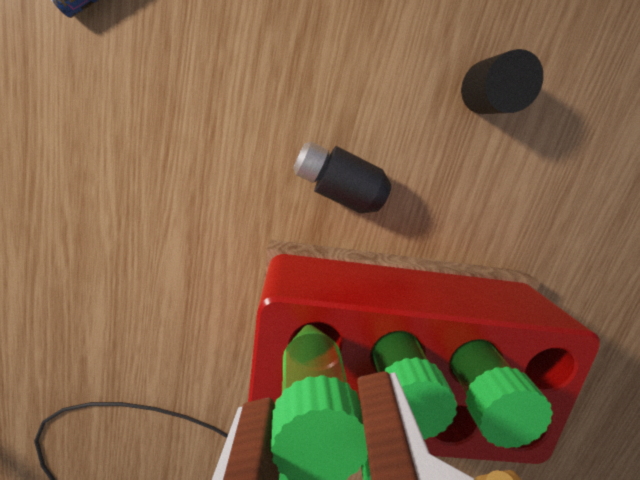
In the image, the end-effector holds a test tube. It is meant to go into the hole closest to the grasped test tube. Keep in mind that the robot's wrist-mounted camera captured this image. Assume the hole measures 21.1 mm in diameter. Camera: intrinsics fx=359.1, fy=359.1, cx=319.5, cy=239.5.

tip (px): [309, 330]
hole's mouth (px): [316, 346]
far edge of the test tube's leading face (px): [309, 336]
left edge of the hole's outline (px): [290, 348]
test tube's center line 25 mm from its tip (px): [313, 372]
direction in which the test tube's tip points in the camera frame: [-0.09, -0.30, 0.95]
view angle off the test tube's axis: 32°
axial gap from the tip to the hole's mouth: 2.1 mm
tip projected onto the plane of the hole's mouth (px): [309, 327]
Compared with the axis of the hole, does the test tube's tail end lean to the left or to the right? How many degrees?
3° right
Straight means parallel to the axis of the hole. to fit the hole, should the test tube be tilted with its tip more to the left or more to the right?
right
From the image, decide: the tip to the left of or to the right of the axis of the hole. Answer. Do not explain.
left
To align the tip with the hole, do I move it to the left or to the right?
right
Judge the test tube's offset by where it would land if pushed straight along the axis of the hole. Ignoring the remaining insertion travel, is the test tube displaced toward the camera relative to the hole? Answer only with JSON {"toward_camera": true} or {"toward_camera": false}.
{"toward_camera": true}
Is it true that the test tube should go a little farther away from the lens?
Yes
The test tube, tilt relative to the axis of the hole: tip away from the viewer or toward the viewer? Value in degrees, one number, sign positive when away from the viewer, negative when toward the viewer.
1
